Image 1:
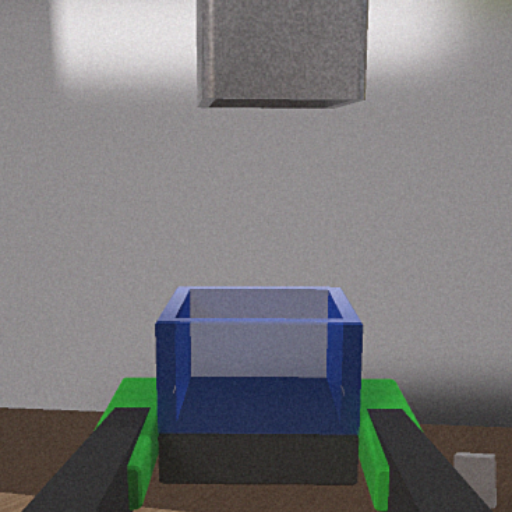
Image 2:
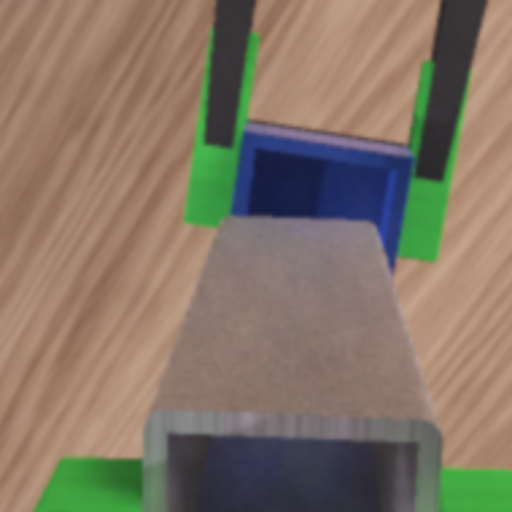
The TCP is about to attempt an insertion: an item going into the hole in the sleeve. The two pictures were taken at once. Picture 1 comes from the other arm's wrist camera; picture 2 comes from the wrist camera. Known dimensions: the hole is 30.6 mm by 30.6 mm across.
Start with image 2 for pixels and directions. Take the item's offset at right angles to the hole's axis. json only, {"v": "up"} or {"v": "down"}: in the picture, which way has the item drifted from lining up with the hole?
{"v": "down"}
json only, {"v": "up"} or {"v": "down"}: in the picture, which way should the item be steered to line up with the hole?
{"v": "up"}
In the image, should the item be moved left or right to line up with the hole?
Right
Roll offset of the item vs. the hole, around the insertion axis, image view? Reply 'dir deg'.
ccw 7
